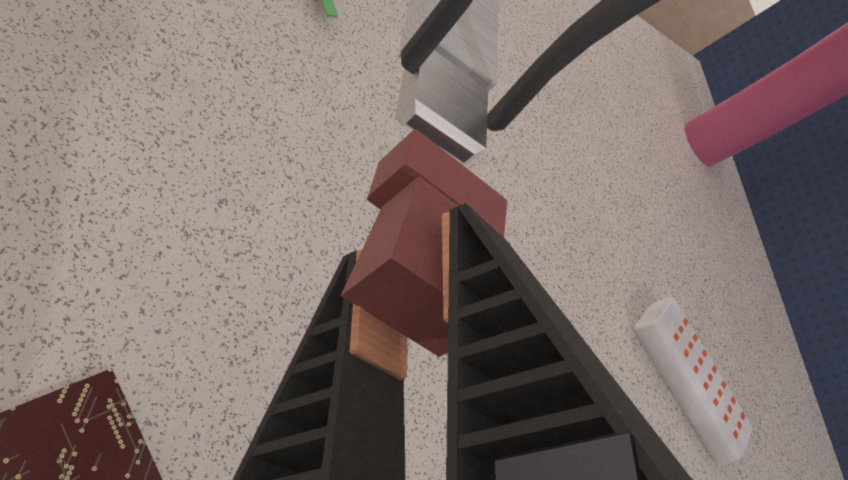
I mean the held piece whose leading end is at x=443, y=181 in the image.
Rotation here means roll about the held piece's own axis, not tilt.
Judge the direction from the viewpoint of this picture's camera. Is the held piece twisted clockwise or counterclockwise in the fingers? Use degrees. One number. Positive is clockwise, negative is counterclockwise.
-15
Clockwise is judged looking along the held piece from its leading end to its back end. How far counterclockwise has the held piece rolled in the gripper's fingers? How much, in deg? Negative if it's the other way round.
-15
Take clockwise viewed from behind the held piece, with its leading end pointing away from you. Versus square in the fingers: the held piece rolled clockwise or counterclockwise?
counterclockwise
